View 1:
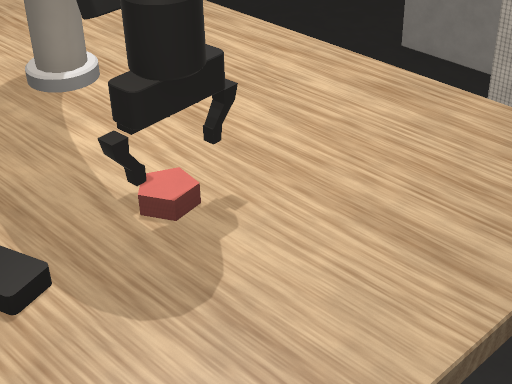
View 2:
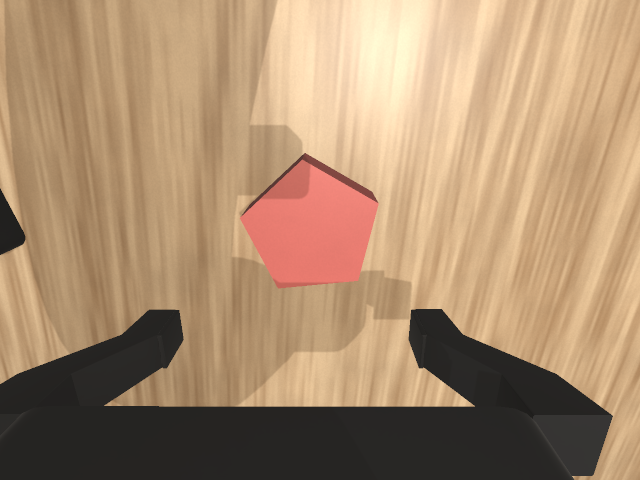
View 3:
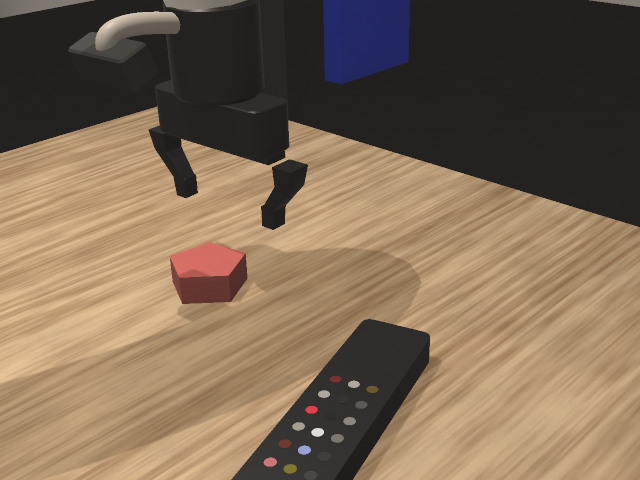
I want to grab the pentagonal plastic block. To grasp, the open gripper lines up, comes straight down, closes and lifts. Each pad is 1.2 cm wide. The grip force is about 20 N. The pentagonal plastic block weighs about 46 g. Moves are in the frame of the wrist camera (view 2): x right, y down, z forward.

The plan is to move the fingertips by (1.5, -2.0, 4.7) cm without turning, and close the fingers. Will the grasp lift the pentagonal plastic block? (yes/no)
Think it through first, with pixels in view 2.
Open fingertips: (249, 260) and (417, 260)
Their height above the table: 0.7 cm
Way in: clear.
The fingers overlap it by 1.6 cm from their tips.
Width at the pads: 4.2 cm
Once gripped, the pads press on it about 20° from head-on.
Weight: about 46 g
Center of mass: (312, 224), 2.1 cm horizontally from the middle of where it's gripped
The pads can hold that.
Answer: yes
